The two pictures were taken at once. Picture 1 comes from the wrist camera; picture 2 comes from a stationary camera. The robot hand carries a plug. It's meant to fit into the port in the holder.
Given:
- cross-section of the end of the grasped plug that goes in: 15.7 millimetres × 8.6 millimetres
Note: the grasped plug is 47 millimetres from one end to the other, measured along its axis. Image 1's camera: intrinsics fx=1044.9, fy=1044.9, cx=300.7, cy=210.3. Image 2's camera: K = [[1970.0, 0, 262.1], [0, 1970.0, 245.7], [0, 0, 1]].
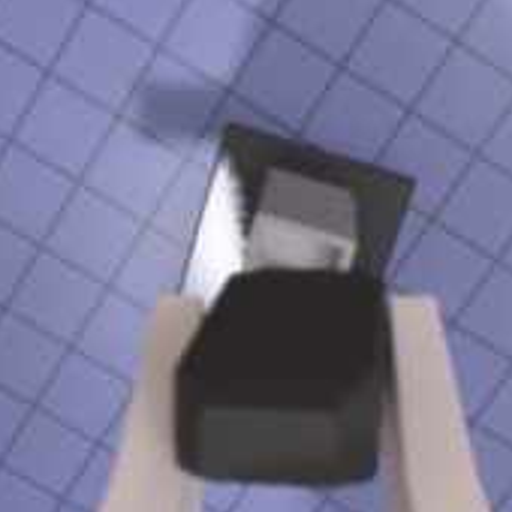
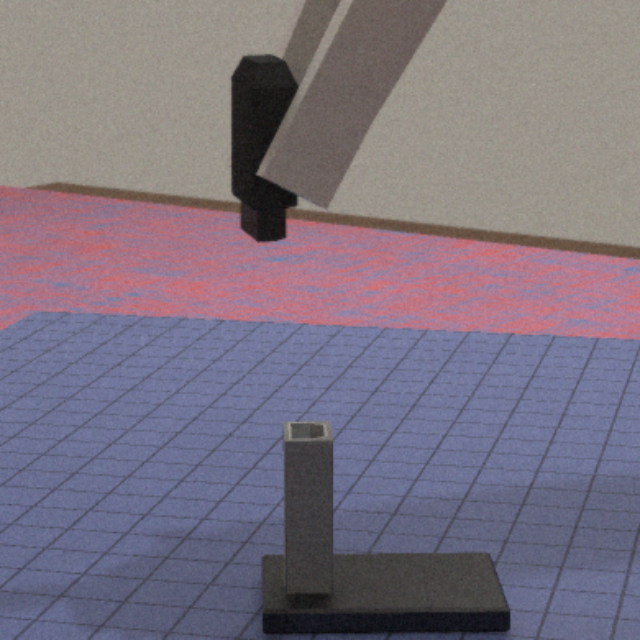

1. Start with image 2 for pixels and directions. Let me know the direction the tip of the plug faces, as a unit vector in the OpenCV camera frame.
[0.00, 0.97, 0.24]
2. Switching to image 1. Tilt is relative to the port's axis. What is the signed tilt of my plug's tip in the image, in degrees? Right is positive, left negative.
4°
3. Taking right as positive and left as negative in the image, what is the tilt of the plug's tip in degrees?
4°
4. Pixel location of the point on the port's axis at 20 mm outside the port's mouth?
(293, 291)
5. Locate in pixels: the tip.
(311, 297)
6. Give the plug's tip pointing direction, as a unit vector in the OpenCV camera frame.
[0.10, -0.23, 0.97]
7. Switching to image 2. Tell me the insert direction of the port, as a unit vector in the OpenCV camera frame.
[0.01, 0.98, 0.17]
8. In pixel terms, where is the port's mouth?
(307, 430)
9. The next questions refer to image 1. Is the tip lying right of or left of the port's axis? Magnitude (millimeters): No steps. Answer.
Right, 2.9 mm
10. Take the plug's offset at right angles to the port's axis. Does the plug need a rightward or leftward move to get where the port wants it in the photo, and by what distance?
Leftward, 2.9 mm
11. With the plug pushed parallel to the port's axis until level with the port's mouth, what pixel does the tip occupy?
(317, 205)
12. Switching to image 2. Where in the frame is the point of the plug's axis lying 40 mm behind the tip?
(264, 85)
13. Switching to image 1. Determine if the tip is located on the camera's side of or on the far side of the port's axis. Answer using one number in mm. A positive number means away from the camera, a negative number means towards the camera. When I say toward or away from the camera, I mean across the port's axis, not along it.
-10.7
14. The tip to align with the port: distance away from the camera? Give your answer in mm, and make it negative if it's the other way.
+10.7
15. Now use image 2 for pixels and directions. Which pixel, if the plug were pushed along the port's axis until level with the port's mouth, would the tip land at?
(266, 430)
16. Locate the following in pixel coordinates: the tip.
(264, 234)
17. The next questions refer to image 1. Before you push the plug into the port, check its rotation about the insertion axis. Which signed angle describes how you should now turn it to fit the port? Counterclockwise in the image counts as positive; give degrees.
-17°
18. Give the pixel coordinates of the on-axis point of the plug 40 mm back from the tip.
(276, 417)
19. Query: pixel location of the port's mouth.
(297, 258)
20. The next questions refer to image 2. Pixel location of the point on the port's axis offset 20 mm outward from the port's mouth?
(307, 358)
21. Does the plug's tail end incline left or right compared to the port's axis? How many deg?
0°
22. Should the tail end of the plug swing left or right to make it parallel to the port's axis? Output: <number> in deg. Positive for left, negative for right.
0
